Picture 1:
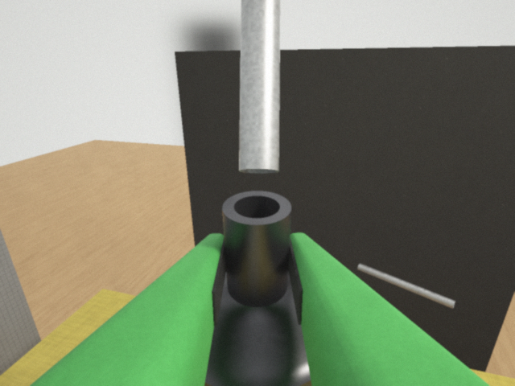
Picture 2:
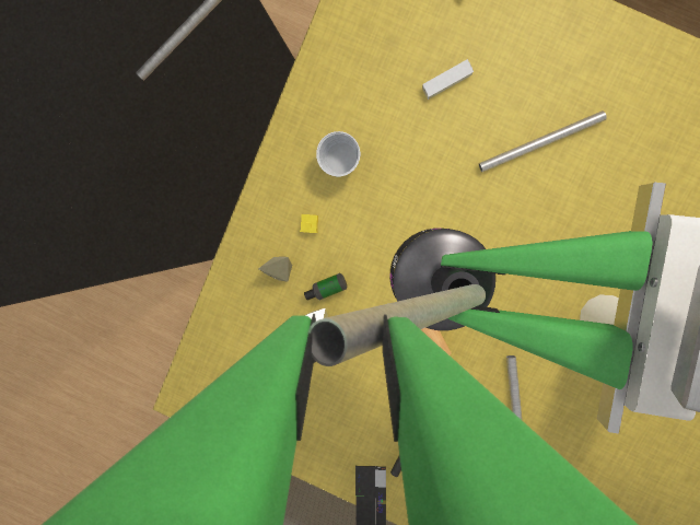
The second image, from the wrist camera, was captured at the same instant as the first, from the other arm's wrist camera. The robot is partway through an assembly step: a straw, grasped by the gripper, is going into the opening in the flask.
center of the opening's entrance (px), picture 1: [256, 206]
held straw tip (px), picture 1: [258, 171]
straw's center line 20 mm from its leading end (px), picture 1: [259, 98]
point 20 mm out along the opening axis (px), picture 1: [256, 142]
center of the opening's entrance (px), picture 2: [461, 291]
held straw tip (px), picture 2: [474, 295]
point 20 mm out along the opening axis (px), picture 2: [471, 297]
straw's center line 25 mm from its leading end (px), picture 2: [461, 299]
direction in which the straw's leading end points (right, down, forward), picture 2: [0.48, -0.03, 0.88]
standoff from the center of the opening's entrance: 13.0 mm
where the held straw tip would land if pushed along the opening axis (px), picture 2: [467, 290]
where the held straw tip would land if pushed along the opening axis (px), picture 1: [259, 212]
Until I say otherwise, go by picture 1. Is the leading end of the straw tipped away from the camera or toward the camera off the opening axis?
toward
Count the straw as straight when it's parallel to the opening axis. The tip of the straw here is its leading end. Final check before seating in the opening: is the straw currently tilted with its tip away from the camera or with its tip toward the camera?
It is tilted with its tip 30° toward the camera.
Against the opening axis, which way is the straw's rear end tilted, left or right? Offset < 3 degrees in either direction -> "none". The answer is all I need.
none
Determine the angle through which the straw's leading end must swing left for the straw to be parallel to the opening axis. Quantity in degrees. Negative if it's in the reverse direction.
-1
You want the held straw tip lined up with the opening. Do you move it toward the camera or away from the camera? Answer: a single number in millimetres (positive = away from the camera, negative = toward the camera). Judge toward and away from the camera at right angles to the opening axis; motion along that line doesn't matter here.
+3.6
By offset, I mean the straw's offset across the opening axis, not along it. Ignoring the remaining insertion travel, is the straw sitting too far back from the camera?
No.
